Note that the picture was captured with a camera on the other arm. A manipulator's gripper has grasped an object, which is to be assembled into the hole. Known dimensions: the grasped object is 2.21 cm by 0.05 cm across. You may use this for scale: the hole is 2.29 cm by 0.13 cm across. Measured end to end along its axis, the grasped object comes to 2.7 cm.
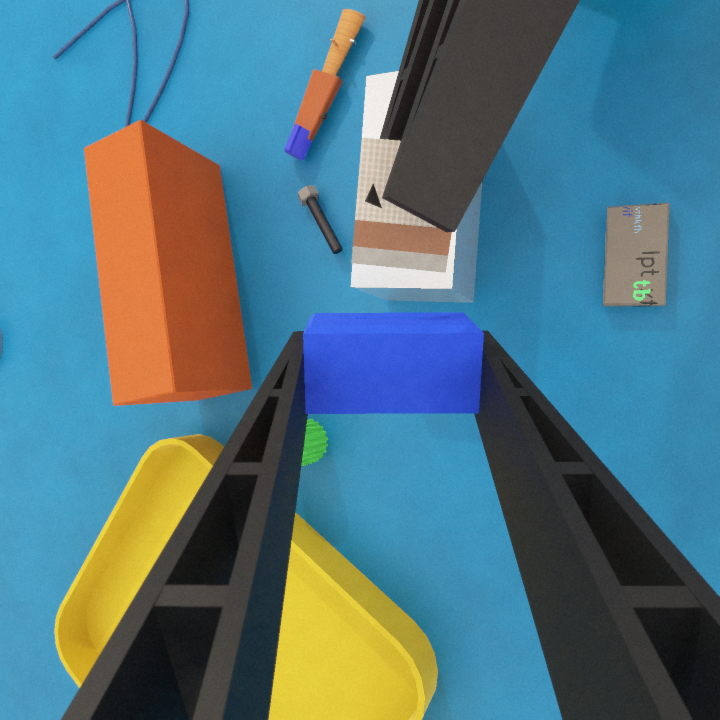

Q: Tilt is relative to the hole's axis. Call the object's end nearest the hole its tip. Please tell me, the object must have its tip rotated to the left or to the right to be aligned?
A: To the right.
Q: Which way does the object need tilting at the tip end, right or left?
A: Right
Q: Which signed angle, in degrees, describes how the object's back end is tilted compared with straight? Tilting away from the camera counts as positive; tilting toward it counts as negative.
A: -6.0°
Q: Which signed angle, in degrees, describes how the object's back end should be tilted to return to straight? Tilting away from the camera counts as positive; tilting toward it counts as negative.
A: +6.0°
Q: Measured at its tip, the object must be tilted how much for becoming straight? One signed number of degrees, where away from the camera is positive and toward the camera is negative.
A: -6.0°
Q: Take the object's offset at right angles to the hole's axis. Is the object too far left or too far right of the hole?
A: left
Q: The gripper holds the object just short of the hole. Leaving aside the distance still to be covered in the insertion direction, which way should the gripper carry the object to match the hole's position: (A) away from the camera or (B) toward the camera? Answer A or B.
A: A
